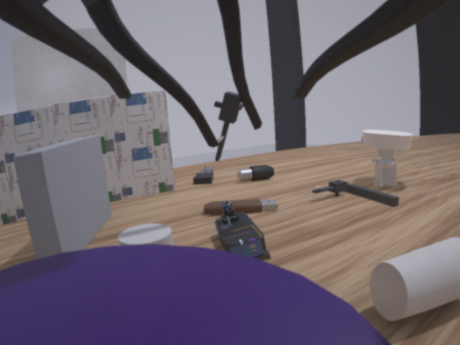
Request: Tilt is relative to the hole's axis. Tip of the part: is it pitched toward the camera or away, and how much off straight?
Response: Away, 13°
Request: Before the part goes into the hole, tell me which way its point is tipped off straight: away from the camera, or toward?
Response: Away
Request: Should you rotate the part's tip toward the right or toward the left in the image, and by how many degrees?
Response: Toward the right, 26°
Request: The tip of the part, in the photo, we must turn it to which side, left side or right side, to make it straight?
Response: right
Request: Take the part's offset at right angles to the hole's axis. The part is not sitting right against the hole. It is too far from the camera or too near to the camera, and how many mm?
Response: Too near to the camera, by 5 mm.
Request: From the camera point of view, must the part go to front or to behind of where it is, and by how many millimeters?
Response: To behind, 5 mm
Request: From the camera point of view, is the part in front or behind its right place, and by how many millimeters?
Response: In front, 5 mm
